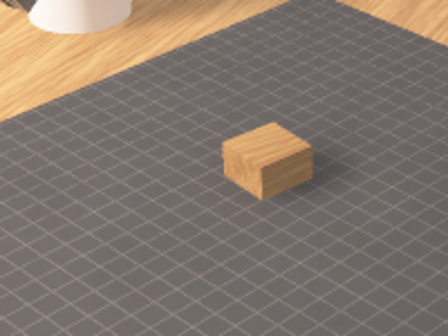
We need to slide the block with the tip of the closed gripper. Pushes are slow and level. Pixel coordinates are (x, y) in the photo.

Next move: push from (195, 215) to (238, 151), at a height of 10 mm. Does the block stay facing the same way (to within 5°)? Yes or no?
No

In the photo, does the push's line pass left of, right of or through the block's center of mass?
Left of it

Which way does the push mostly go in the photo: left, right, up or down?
up
